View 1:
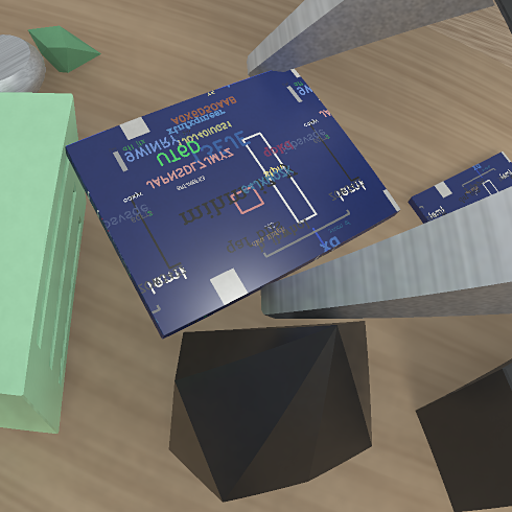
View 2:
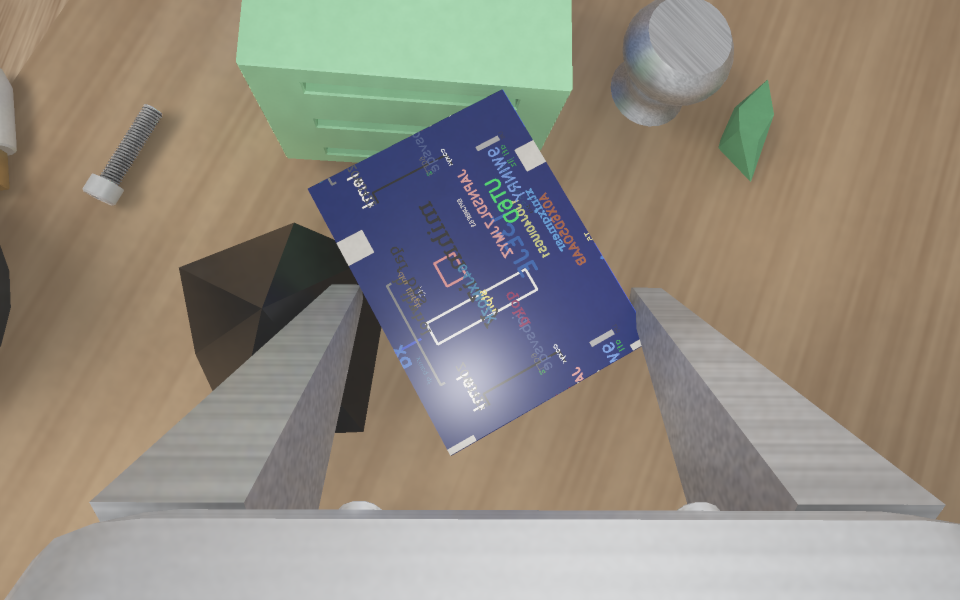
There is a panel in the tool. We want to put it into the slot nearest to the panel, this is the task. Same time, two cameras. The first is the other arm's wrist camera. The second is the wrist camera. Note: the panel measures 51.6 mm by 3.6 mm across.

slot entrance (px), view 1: (54, 236)
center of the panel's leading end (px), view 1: (109, 236)
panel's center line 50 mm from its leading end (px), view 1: (289, 158)
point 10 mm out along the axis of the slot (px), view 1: (97, 239)
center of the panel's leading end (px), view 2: (407, 140)
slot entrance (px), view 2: (412, 96)
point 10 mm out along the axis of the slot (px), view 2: (411, 134)
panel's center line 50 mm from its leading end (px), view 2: (511, 324)
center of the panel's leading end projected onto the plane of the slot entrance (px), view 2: (409, 90)
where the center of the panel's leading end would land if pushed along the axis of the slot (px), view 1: (52, 233)

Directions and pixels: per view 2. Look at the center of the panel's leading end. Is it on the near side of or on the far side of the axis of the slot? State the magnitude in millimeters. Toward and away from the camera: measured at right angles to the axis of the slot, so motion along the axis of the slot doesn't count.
near side, 3 mm

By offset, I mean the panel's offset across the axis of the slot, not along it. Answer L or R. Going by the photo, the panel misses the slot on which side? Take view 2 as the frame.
L

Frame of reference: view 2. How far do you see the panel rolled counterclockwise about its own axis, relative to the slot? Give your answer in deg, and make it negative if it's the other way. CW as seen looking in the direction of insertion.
6

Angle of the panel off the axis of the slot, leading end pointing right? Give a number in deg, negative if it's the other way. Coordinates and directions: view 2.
-30
